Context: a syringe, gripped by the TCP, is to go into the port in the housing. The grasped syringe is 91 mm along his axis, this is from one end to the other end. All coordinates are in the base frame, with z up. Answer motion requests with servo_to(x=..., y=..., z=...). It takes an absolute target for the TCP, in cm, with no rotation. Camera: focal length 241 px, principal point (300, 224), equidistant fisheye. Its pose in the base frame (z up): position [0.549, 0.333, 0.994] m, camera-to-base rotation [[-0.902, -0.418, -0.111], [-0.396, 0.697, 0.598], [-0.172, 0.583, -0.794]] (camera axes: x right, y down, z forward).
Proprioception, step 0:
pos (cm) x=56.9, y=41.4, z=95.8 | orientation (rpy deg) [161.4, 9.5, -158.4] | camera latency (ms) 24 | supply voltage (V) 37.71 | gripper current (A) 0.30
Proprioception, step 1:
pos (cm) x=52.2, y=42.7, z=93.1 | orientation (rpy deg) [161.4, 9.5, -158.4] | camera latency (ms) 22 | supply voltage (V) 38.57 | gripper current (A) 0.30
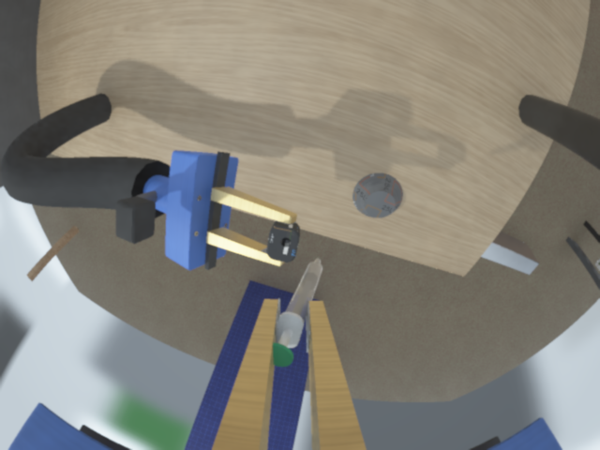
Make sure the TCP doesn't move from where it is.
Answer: servo_to(x=52.2, y=42.7, z=93.1)

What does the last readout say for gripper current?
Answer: 0.30 A

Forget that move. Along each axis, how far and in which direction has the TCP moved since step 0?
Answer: x=-4.7, y=1.3, z=-2.7

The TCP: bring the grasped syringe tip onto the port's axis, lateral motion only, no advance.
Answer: servo_to(x=54.6, y=43.2, z=93.3)
